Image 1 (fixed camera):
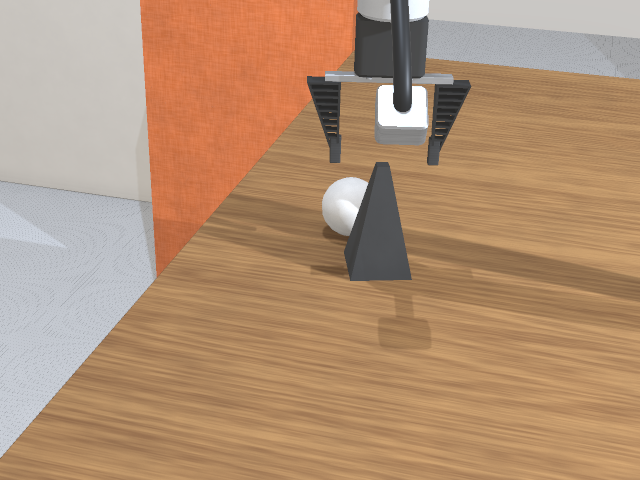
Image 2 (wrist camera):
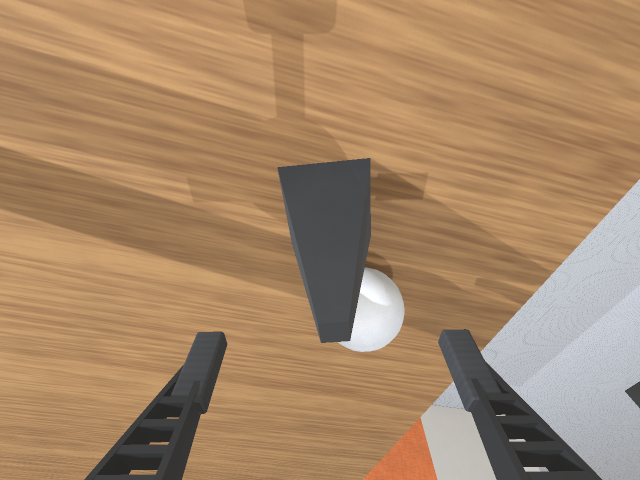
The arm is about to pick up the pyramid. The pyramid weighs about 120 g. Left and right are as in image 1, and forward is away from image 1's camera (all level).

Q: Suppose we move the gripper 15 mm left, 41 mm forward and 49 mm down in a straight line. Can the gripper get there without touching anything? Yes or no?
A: Yes
